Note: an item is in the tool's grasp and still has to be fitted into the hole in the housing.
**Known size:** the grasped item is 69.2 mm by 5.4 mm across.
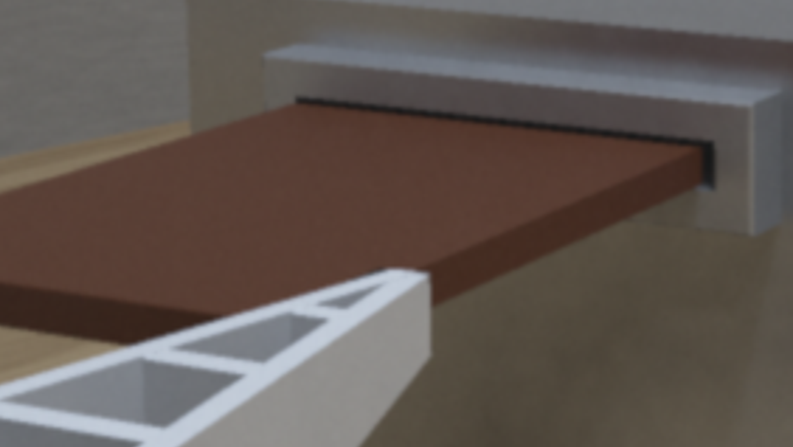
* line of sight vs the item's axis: 37°
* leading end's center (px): (491, 142)

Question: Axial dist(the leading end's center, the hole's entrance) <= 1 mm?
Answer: yes

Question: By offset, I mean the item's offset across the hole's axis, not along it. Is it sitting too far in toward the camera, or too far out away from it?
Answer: Too far out away from it

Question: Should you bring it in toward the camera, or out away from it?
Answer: In toward the camera
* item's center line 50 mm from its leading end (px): (263, 226)
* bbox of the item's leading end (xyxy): [294, 102, 701, 184]

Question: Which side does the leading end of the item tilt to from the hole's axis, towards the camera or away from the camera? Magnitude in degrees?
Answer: 0°

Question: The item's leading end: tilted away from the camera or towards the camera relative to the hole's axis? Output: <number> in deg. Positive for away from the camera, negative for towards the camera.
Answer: 0
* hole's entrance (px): (498, 142)
